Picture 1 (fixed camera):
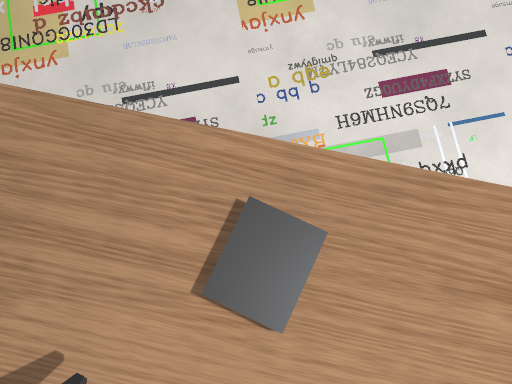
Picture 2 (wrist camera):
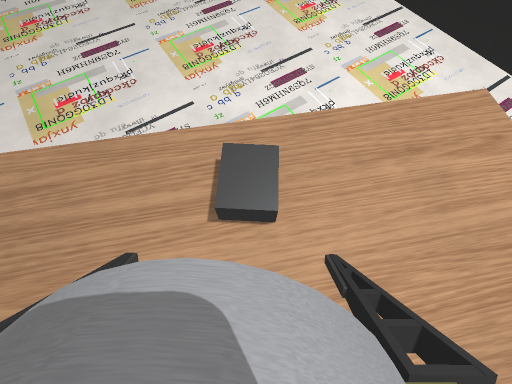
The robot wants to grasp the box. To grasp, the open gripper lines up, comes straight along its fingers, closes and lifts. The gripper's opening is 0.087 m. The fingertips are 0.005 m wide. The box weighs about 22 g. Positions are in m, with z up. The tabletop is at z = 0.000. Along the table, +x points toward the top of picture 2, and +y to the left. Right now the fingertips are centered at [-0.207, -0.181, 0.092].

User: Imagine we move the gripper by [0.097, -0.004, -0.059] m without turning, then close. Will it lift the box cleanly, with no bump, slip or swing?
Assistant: No
